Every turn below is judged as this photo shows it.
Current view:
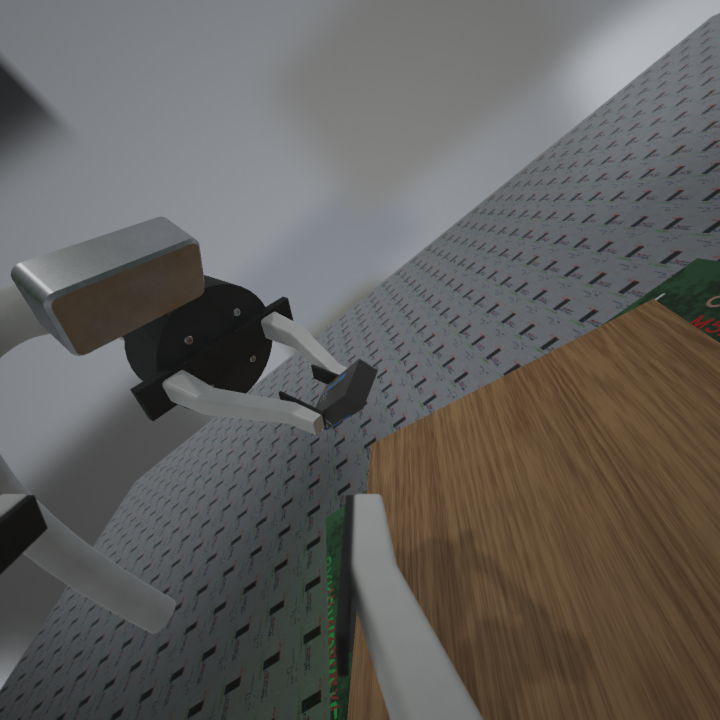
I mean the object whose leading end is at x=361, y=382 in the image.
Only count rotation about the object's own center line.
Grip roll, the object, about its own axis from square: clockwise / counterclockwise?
counterclockwise
